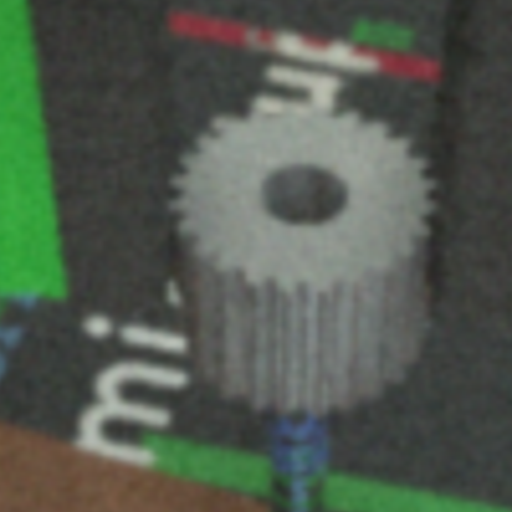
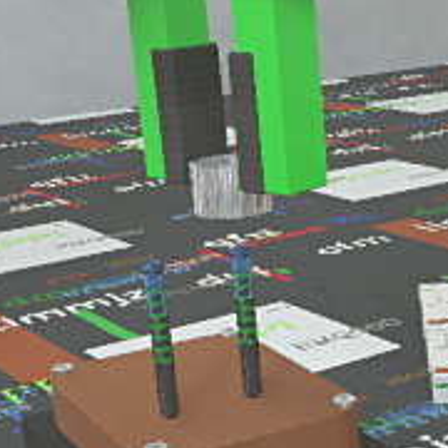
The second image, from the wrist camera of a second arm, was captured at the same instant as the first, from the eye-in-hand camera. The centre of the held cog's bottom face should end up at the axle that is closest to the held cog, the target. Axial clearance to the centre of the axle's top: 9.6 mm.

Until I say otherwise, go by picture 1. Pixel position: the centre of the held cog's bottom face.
[301, 324]
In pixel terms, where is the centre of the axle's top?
[299, 402]
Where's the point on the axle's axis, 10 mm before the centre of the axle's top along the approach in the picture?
[301, 315]
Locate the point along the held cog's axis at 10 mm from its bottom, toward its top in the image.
[303, 226]
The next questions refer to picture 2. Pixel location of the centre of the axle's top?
[239, 245]
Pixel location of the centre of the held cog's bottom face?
[234, 210]
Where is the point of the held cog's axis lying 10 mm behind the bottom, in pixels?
[230, 172]
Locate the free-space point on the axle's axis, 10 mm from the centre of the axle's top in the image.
[235, 208]
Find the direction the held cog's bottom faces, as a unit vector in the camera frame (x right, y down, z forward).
[0.05, 0.94, 0.34]
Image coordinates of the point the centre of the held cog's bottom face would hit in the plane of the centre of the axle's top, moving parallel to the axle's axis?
[237, 246]
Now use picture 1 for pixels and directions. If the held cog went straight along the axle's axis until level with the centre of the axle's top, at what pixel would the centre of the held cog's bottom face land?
[299, 407]
